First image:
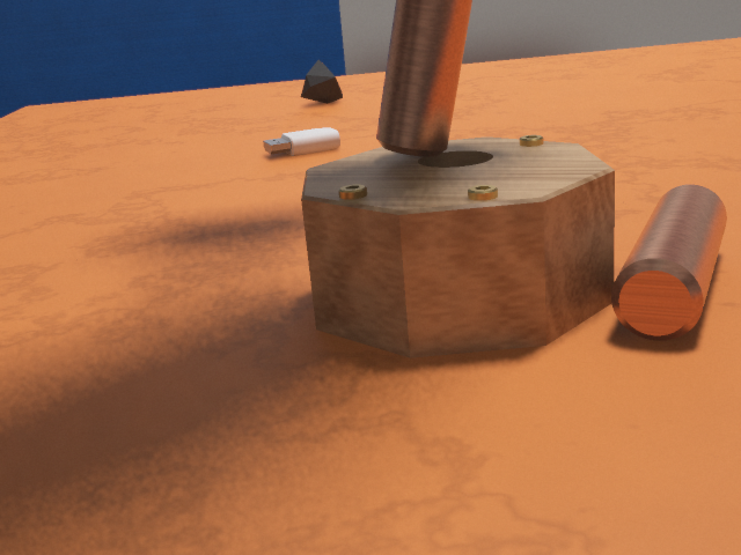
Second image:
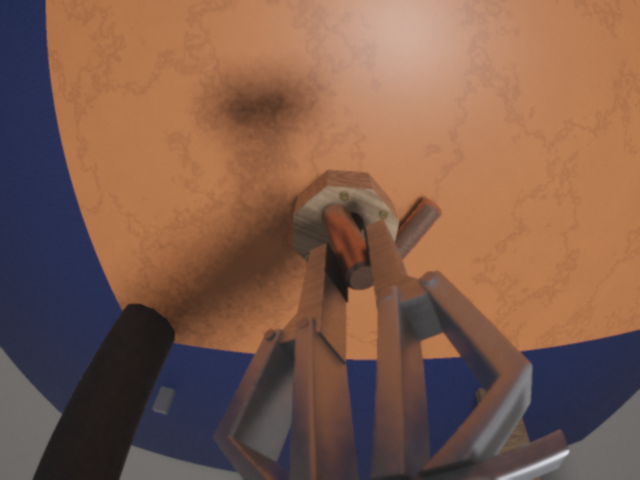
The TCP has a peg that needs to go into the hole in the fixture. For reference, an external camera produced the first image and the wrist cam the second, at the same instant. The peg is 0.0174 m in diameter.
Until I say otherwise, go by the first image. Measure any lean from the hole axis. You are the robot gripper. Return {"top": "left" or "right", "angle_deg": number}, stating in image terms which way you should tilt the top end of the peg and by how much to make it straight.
{"top": "left", "angle_deg": 13}
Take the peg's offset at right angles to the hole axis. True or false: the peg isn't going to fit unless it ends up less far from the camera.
True
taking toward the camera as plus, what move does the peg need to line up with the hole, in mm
+5.3 mm
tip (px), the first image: (410, 150)
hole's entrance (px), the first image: (455, 158)
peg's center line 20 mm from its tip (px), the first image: (423, 66)
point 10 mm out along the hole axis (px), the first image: (452, 116)
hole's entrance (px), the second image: (349, 224)
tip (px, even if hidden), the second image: (334, 215)
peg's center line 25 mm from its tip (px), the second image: (344, 236)
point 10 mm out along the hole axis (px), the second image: (350, 232)
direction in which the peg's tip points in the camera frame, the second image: [-0.18, -0.52, 0.83]
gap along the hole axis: 1.7 mm
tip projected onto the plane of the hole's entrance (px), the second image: (334, 214)
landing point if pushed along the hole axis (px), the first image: (410, 157)
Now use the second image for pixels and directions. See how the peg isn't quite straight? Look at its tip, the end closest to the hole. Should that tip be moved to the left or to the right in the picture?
Right
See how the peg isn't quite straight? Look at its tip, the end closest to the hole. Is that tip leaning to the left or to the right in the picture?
Left
